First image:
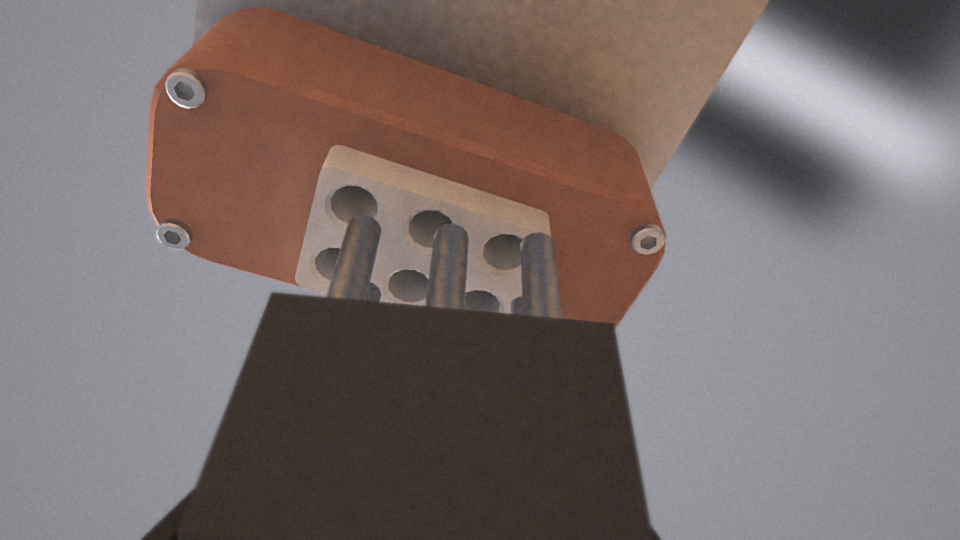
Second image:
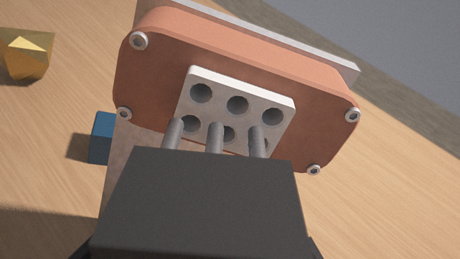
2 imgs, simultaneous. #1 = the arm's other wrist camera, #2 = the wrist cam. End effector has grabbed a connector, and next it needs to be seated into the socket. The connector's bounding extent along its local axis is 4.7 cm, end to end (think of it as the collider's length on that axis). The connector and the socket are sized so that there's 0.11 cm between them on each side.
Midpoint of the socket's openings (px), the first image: (419, 261)
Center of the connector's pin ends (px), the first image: (448, 270)
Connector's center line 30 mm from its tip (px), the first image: (431, 450)
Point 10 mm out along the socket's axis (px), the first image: (413, 304)
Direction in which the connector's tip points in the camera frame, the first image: [0.02, -0.66, 0.75]
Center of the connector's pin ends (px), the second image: (214, 144)
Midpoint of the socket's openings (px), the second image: (231, 121)
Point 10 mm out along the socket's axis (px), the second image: (230, 140)
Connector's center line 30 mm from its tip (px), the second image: (206, 220)
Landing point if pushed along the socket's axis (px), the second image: (215, 131)
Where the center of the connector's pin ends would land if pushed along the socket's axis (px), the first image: (451, 242)

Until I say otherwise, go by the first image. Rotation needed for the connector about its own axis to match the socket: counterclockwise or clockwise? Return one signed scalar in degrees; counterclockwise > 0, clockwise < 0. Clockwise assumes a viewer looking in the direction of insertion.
-14.0

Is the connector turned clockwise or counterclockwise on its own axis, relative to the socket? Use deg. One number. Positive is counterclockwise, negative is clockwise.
14.0

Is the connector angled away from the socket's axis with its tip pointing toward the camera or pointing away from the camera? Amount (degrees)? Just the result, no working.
Toward, 2.3°

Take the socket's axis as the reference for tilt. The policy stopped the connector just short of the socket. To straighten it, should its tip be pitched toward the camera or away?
Its tip should be pitched away from the camera.

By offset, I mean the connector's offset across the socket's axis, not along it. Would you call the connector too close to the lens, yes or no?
Yes

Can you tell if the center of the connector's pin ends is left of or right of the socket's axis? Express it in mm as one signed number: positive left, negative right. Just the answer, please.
-4.4

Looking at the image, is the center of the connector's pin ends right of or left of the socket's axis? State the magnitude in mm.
Right, 4.4 mm
